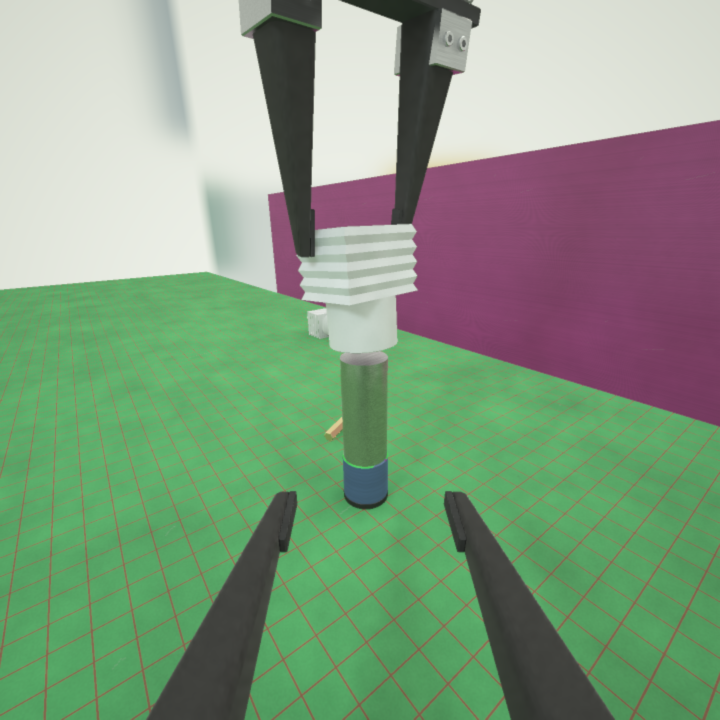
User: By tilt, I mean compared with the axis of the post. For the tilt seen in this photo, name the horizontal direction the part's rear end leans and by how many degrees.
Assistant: Left, 3°

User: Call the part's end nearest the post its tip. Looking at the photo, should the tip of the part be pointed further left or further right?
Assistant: It should be pointed further left.

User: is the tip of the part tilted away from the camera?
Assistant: no

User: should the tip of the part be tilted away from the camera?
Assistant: yes
